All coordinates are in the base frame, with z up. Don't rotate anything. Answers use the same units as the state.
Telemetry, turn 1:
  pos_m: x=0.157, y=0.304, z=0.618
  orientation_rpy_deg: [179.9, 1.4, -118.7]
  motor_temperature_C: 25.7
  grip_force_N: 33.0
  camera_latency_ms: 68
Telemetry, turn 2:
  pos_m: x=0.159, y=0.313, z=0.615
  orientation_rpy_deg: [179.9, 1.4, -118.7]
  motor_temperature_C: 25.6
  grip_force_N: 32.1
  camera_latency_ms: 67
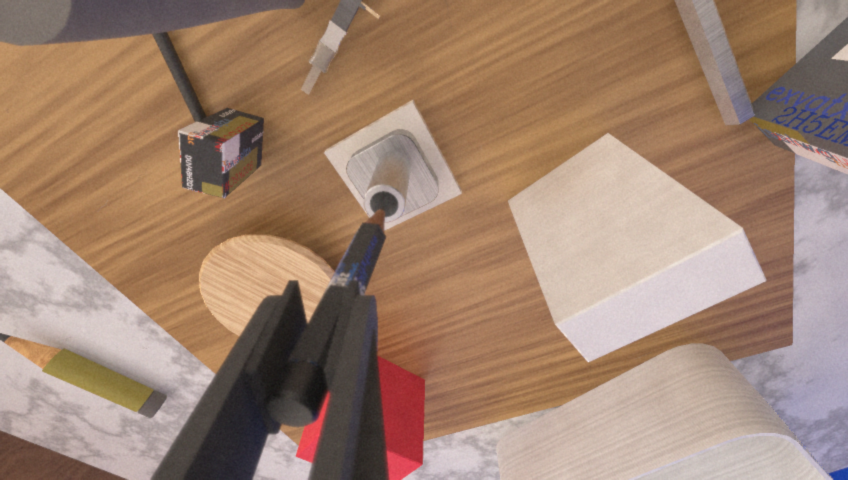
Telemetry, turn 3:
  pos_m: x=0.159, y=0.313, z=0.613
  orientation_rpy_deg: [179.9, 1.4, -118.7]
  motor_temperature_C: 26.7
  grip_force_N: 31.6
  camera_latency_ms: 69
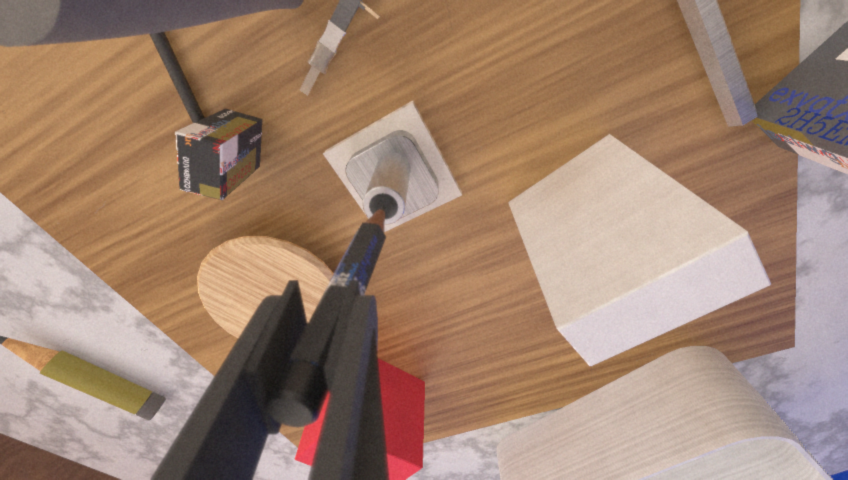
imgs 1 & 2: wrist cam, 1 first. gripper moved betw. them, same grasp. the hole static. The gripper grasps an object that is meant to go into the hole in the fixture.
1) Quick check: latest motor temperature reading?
26.7 C
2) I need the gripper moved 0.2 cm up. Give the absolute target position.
x=0.159, y=0.313, z=0.615
